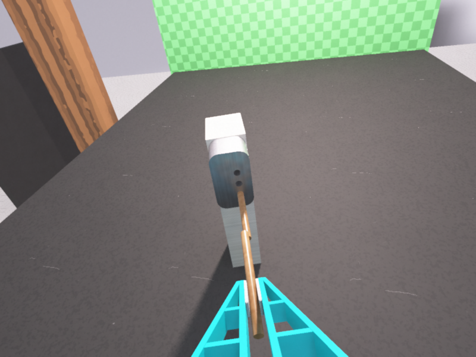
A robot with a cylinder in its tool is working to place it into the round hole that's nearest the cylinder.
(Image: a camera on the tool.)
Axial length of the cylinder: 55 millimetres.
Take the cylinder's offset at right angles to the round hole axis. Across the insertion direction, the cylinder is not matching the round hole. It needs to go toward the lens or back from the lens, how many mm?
Toward the lens, 2.4 mm.
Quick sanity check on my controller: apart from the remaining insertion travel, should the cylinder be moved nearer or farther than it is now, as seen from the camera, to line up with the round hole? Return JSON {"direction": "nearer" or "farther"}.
{"direction": "nearer"}
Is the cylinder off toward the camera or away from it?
away
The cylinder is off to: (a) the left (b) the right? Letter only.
a
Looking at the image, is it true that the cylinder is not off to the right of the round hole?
Yes
